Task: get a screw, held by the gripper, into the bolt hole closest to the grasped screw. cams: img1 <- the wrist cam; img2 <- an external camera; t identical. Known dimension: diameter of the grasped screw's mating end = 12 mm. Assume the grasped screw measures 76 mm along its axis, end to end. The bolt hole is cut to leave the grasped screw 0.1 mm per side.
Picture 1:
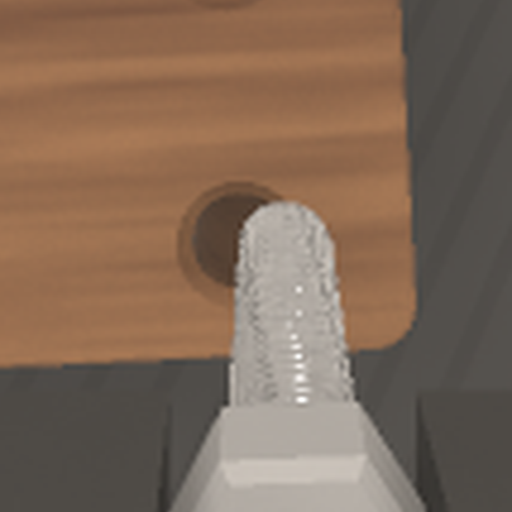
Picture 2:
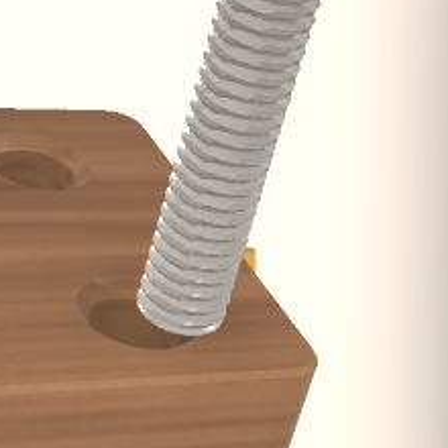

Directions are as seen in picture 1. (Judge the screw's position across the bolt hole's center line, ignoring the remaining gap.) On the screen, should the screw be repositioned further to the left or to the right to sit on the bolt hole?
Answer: It should be repositioned further to the left.
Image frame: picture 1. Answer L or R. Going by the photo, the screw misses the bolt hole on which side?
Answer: R
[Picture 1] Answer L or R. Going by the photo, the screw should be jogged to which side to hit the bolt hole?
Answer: L
